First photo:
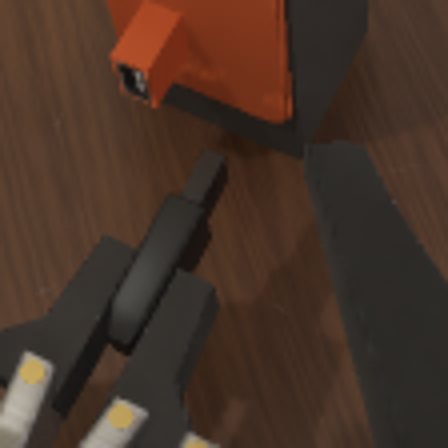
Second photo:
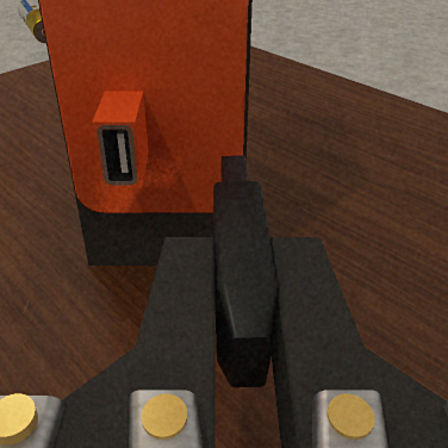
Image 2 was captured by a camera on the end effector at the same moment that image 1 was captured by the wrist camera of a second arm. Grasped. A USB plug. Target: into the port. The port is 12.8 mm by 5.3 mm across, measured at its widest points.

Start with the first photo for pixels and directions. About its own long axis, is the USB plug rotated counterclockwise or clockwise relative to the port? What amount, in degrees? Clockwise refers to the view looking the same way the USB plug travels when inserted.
0 deg
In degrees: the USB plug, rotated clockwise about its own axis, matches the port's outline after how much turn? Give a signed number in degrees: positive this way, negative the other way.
0
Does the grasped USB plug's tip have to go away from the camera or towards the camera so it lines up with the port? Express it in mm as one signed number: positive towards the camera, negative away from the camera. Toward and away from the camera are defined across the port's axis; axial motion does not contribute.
-7.0
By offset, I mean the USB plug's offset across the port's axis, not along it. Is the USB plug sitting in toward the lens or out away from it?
in
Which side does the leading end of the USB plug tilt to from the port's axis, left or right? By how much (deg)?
1 deg left
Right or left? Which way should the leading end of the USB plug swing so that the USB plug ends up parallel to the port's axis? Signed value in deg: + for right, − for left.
+1
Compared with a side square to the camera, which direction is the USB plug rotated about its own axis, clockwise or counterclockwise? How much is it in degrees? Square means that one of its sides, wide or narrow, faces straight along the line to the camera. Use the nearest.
Unclear from this view: somewhere between 6 deg counterclockwise and 38 deg counterclockwise. A closer look or another angle would help.
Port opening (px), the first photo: [133, 82]
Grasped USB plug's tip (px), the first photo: [217, 163]
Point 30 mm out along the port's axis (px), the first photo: [61, 203]
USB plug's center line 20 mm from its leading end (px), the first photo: [173, 249]
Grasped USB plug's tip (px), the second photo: [232, 181]
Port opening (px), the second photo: [117, 156]
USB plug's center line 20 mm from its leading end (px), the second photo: [238, 249]
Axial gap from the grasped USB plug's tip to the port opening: 8.7 mm
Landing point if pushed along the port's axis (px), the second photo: [231, 157]
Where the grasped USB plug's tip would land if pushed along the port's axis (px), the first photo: [237, 127]
